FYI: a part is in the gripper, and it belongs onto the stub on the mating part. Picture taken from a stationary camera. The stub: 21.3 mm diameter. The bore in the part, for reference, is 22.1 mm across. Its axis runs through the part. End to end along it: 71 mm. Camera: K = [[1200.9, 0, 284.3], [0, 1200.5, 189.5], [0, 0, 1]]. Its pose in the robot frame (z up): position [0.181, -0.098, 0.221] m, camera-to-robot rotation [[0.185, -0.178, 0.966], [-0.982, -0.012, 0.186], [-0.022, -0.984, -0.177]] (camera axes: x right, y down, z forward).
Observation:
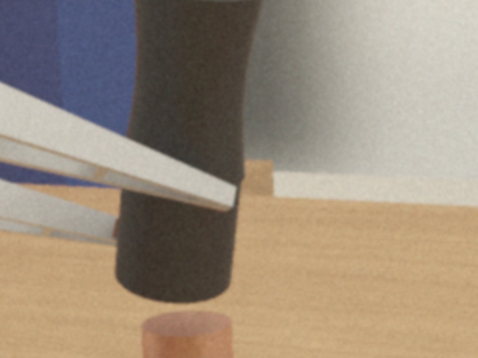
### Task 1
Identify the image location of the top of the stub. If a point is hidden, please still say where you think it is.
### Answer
[186, 322]
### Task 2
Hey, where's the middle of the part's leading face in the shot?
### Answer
[172, 276]
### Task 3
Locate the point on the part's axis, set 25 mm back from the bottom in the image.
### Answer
[181, 179]
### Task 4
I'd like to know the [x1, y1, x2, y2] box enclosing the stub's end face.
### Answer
[141, 310, 231, 336]
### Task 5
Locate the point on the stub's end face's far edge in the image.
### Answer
[186, 310]
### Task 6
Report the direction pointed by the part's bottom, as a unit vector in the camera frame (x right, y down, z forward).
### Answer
[-0.12, 0.92, 0.38]
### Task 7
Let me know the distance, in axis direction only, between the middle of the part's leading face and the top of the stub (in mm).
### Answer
10
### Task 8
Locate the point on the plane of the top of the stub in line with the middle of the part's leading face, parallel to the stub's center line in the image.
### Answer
[174, 317]
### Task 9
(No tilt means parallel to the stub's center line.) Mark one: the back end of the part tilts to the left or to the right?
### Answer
right
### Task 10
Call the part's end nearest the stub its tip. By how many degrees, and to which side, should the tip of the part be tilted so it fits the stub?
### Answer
7° to the right
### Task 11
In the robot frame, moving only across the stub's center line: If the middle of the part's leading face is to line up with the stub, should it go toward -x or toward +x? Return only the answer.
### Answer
-x
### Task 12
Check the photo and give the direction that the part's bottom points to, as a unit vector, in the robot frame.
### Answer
[0.18, 0.17, -0.97]
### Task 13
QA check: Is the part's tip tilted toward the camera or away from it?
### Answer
The tip is tilted 13° away from the camera.
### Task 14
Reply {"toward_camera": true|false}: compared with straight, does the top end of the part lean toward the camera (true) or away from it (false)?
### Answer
{"toward_camera": true}
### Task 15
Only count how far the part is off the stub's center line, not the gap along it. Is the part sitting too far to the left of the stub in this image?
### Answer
Yes
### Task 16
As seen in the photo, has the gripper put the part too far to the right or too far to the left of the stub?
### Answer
It has put it too far to the left.
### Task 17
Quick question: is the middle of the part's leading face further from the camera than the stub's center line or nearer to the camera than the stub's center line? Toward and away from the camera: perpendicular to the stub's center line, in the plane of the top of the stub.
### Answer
further
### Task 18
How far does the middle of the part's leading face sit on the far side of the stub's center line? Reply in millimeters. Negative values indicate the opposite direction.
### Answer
5
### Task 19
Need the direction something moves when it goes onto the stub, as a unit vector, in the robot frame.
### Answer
[0.00, 0.00, -1.00]
